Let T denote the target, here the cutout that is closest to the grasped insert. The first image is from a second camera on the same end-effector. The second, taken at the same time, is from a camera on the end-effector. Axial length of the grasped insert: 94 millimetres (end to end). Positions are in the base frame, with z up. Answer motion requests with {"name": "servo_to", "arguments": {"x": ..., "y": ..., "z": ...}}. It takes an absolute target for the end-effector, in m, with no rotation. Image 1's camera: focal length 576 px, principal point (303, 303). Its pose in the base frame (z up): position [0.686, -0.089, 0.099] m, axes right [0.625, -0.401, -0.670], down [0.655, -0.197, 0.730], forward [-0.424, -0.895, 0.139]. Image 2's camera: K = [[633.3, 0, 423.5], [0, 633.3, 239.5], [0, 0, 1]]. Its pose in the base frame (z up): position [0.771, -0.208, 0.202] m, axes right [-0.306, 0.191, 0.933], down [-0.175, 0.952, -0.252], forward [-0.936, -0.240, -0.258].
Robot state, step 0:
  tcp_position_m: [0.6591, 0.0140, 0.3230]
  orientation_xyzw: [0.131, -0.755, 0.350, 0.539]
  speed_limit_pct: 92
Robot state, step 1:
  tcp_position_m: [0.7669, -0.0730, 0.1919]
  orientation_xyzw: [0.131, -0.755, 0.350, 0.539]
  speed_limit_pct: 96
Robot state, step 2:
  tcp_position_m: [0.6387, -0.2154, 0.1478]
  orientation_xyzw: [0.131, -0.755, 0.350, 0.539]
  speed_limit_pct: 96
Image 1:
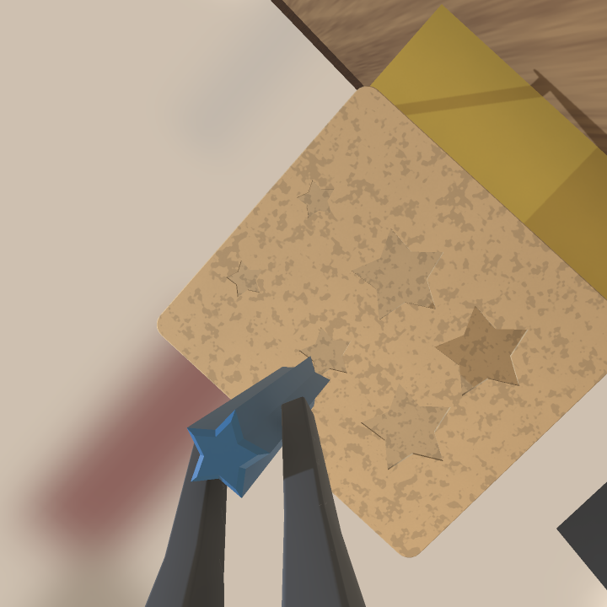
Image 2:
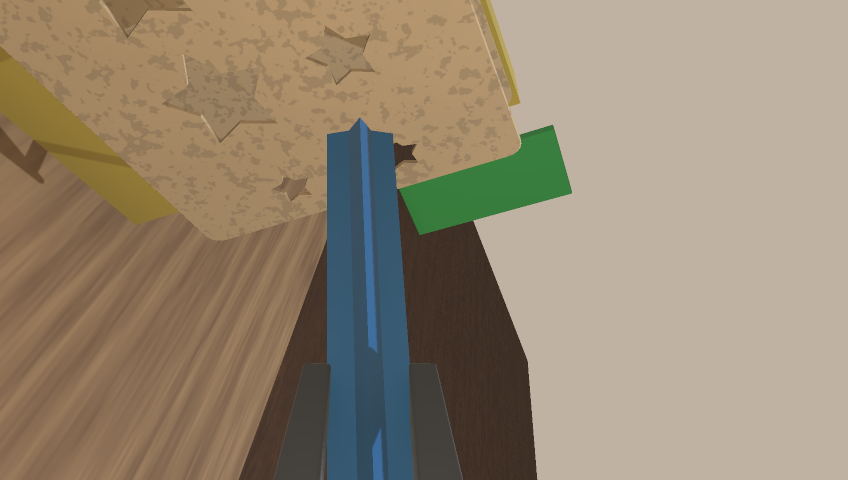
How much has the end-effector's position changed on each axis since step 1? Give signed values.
[-0.1282, -0.1424, -0.0441]
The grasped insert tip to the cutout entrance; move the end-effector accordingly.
{"name": "servo_to", "arguments": {"x": 0.6250, "y": -0.2503, "z": 0.1420}}
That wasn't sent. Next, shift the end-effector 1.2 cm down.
{"name": "servo_to", "arguments": {"x": 0.6387, "y": -0.2154, "z": 0.1358}}
